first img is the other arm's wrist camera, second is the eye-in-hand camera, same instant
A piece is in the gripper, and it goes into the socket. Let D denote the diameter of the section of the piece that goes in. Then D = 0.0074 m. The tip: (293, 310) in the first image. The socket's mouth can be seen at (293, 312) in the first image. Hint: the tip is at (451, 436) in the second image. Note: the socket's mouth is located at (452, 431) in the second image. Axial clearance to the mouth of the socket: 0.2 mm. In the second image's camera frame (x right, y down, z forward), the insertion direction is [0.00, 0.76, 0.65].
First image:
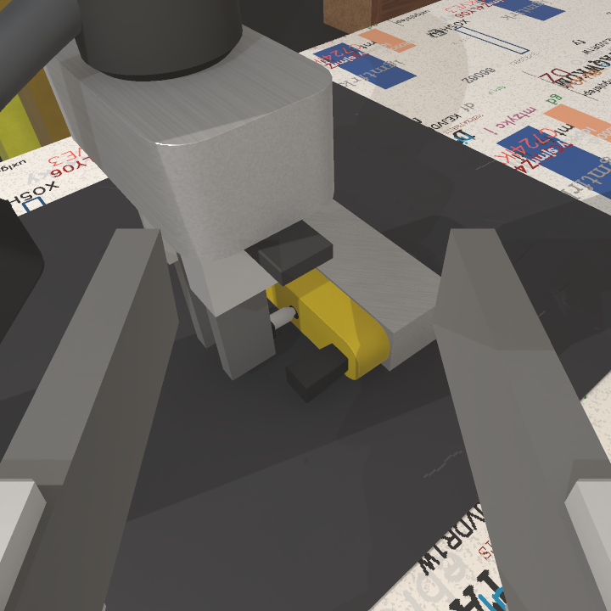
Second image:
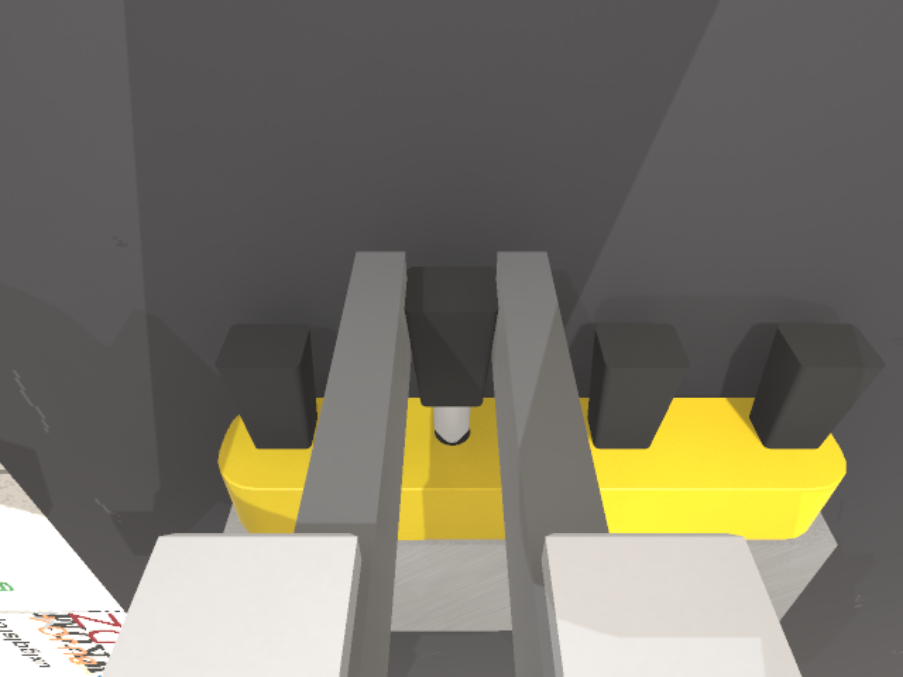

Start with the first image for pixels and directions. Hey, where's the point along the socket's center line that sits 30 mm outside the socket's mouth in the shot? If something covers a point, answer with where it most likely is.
(241, 342)

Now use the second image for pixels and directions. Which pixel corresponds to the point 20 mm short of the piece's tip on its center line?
(451, 369)

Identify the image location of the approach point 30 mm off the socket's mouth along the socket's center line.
(452, 321)

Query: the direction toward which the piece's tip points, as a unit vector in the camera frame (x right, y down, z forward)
[0.00, 0.73, 0.68]

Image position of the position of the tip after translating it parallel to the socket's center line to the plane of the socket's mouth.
(451, 436)

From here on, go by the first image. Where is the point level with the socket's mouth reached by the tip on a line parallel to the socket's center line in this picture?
(293, 310)

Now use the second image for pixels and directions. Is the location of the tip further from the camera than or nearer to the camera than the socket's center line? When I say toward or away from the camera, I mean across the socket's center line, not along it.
Nearer

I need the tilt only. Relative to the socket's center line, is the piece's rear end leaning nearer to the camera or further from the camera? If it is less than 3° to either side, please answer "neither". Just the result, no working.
neither

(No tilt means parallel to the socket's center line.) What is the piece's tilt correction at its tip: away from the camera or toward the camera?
The tip needs 2° toward the camera.
